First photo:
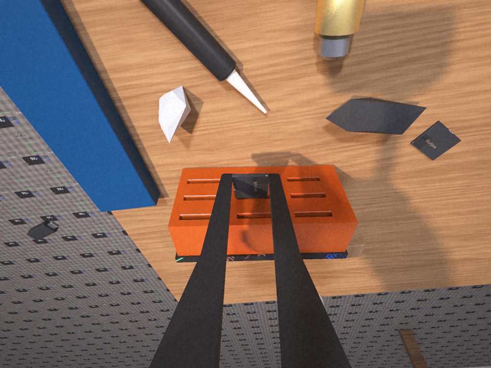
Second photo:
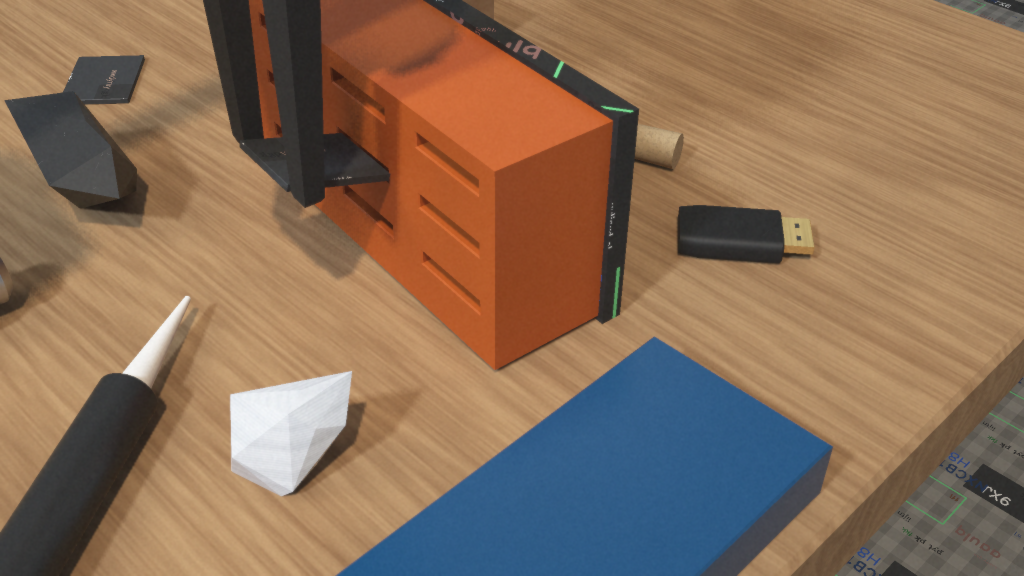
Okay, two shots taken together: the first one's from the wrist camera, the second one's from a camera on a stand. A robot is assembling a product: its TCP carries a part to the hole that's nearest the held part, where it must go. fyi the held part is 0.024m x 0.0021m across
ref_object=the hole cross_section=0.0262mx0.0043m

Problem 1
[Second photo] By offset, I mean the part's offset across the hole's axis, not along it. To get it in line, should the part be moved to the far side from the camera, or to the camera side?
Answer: To the far side from the camera, 2.7 mm.
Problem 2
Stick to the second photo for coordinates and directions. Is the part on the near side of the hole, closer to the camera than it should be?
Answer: Yes
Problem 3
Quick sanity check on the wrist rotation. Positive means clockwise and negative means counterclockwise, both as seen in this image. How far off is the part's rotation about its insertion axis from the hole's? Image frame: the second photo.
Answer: 2.0°
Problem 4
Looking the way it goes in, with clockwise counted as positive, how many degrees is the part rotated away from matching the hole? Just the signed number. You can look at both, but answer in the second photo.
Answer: +2.0
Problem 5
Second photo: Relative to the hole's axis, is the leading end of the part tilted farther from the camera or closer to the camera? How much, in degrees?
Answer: 12.3 deg farther
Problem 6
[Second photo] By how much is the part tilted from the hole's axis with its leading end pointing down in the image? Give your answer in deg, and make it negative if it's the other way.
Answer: 13.2
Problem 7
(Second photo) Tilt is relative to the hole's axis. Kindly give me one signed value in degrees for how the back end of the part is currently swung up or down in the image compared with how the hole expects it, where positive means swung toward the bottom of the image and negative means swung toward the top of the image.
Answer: -13.2°
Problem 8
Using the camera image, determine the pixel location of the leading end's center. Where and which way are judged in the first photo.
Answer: (251, 197)
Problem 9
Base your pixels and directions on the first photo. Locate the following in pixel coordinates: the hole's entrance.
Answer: (254, 196)
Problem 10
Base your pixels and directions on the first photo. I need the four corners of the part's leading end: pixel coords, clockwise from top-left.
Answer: (235, 195), (267, 195), (267, 198), (235, 198)
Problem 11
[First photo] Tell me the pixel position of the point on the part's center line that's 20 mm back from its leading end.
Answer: (250, 183)
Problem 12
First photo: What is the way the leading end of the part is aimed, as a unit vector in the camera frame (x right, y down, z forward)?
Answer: [0.04, 0.49, 0.87]
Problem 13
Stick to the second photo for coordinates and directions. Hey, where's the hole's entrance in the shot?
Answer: (362, 154)
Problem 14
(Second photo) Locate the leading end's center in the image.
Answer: (365, 156)
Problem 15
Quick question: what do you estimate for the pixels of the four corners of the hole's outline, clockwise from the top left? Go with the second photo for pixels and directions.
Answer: (336, 127), (387, 169), (388, 182), (338, 140)
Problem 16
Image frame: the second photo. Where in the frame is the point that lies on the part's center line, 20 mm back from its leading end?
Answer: (302, 161)
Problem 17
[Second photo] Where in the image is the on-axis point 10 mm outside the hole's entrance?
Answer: (330, 166)
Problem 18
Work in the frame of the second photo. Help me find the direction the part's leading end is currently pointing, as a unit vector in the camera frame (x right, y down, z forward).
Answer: [0.73, -0.15, 0.66]
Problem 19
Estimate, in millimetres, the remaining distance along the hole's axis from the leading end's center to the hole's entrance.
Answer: 0.6 mm
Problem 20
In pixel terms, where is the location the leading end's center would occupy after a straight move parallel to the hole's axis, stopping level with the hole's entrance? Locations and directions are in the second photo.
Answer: (367, 155)
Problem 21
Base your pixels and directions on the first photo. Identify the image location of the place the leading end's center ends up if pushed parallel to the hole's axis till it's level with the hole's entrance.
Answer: (251, 197)
